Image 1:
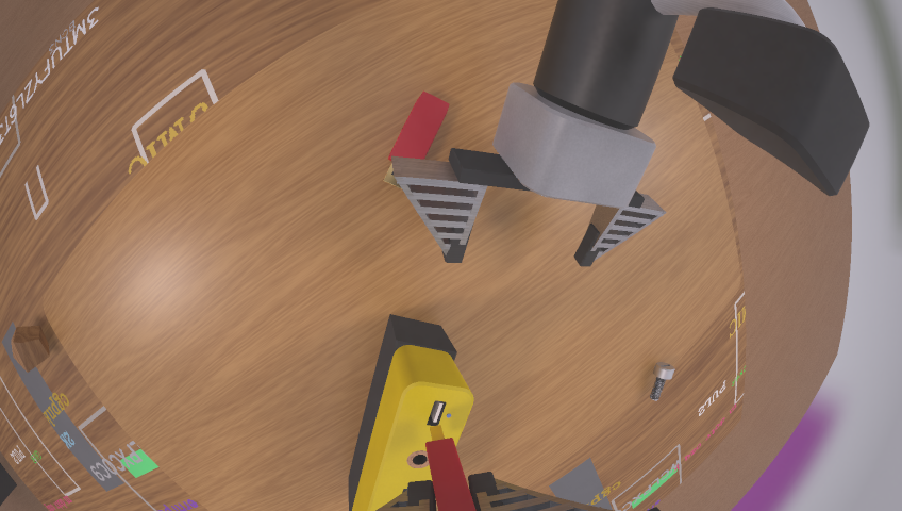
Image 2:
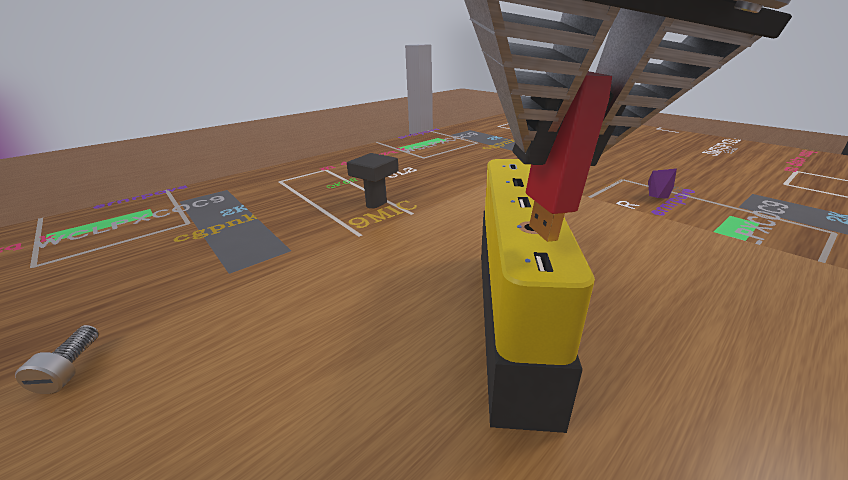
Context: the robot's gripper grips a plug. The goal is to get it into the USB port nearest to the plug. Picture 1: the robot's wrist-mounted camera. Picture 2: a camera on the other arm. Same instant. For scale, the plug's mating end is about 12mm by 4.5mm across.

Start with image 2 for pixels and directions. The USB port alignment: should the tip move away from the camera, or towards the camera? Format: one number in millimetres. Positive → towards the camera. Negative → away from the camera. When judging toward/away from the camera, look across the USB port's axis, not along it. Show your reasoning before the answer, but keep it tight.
Image 2: tip at (542, 233), USB port at (543, 261)
Image 1: tip at (437, 437), USB port at (436, 413)
Let g be the gap along the axis, d the offset away from image 2's camera, and s the offset to the right in image 2
s ≈ -1.5 mm
In image 2 it looks 10.0 mm out along the axis: 0.85 g + 0.53 d = 10.0
In image 1 it looks -3.0 mm across the axis (right is positive): -0.72 d - 0.7 s = -3.0
Solving: g = 8.3 mm, d = 5.6 mm
Answer: 5.6
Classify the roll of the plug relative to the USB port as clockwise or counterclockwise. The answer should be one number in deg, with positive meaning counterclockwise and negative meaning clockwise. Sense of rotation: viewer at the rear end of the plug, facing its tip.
23
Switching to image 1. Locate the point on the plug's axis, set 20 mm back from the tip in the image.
(445, 470)
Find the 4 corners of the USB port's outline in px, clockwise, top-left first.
(434, 400), (446, 402), (437, 426), (426, 425)
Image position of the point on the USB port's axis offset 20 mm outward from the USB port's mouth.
(448, 444)
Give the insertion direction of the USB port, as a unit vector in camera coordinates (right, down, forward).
[-0.24, -0.17, 0.96]
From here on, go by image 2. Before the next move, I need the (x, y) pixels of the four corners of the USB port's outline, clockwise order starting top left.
(533, 252), (547, 252), (554, 271), (538, 271)
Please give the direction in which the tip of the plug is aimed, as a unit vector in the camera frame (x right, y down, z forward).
[-0.05, 0.87, 0.50]
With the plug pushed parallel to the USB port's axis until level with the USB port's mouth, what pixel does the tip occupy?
(540, 253)
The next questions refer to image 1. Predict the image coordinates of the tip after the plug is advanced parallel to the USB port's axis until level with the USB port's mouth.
(432, 424)
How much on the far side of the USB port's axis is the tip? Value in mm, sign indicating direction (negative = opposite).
5.0
